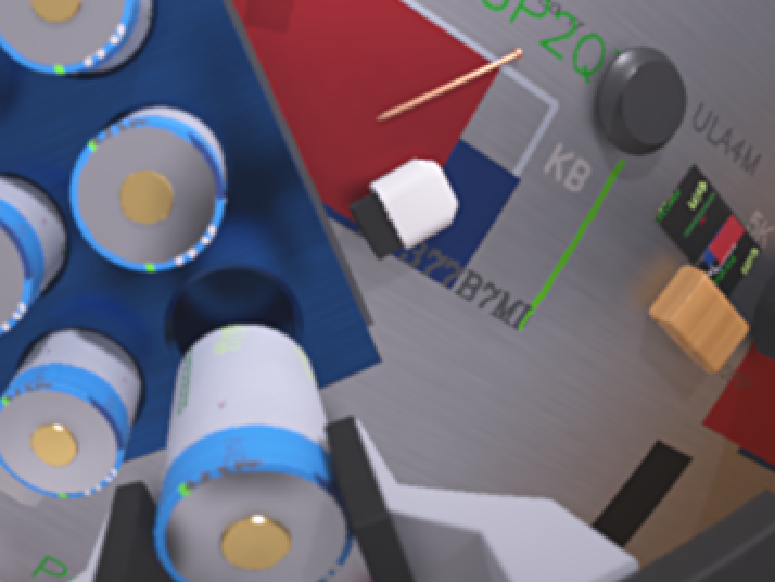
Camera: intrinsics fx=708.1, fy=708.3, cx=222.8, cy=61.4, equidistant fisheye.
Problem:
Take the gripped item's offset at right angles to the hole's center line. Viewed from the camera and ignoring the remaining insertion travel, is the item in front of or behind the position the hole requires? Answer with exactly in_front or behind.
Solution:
behind

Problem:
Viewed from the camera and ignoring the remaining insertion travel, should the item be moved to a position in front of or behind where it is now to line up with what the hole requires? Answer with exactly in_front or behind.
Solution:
in_front

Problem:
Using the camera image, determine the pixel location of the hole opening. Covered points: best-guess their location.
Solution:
(233, 328)

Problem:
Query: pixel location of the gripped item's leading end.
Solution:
(245, 386)

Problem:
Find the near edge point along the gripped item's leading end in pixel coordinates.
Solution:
(241, 324)

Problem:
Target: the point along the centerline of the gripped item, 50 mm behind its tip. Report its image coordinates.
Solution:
(252, 504)

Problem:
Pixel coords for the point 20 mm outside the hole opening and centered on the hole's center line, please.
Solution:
(234, 358)

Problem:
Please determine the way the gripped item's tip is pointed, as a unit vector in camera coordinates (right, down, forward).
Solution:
[0.00, 0.00, 1.00]

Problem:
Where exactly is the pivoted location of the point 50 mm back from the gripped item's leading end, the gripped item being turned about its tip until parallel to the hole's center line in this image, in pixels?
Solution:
(252, 504)

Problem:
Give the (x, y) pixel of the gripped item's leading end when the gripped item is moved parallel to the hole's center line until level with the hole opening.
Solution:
(242, 352)
